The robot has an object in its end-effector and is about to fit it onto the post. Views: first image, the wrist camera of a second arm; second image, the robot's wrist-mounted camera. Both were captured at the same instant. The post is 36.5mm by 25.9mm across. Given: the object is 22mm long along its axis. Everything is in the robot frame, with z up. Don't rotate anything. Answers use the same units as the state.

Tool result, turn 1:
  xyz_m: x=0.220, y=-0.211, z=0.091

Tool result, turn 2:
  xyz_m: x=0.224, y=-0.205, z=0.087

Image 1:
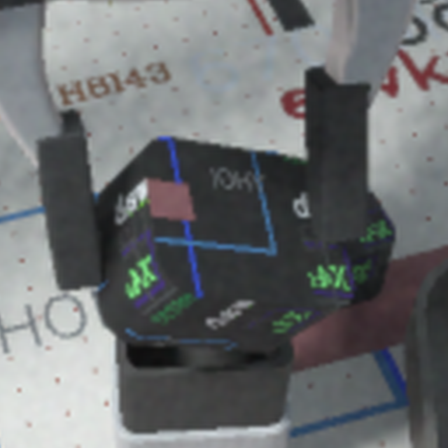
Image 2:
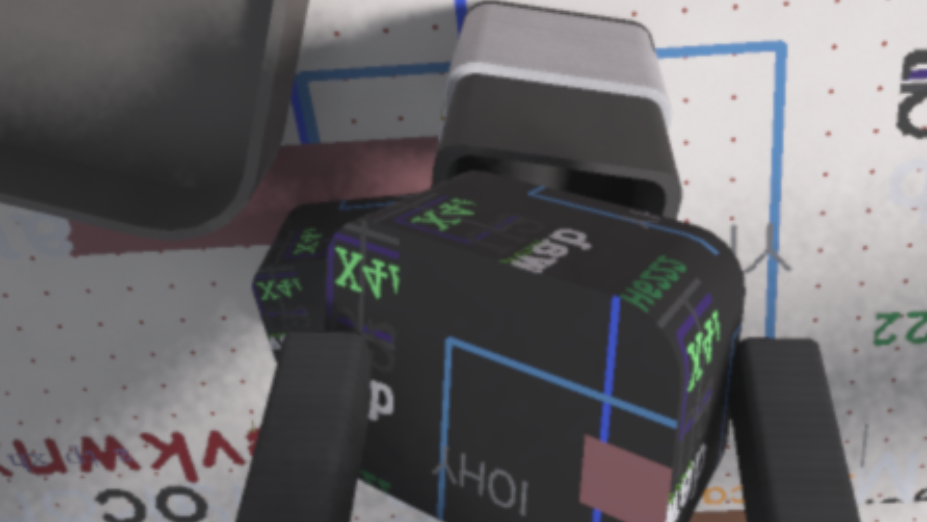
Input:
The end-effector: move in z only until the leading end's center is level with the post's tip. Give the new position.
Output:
x=0.224, y=-0.205, z=0.069
